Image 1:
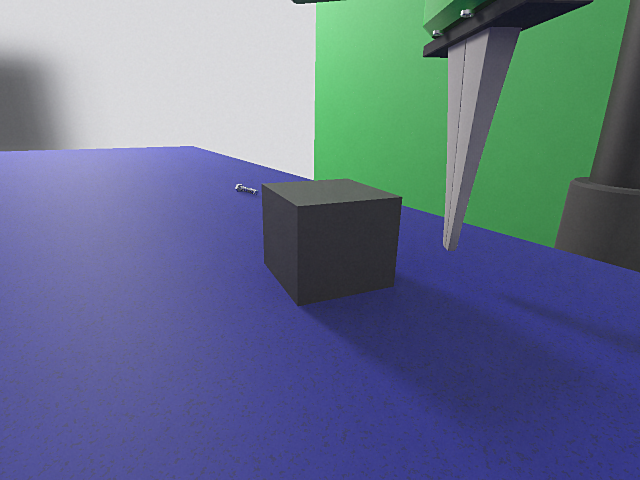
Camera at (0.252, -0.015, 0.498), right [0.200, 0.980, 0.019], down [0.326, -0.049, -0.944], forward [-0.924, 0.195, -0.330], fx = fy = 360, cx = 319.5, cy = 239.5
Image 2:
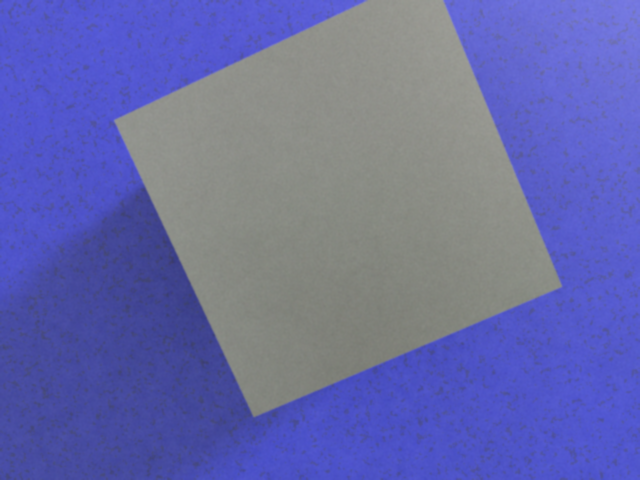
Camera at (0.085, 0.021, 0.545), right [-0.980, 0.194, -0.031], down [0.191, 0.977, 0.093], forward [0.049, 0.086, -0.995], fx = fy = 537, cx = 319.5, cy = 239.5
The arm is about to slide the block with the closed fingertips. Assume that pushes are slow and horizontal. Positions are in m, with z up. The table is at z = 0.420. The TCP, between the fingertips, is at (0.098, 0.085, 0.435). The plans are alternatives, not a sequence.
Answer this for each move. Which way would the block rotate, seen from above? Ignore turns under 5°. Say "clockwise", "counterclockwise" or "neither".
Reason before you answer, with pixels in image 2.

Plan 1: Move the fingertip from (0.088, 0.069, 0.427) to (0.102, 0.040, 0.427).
Center of mass: (338, 200)
Path: (365, 400) to (278, 285)
Looking along the push, its line passes 0.022 m left of the center of mass.
Pushing on the left turns it clockwise.
Answer: clockwise

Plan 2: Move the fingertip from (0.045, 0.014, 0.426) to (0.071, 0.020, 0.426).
Center of mass: (338, 200)
Path: (517, 117) to (398, 170)
The line of the push goes through the center of mass.
That leaves almost no lever to turn it.
Answer: neither
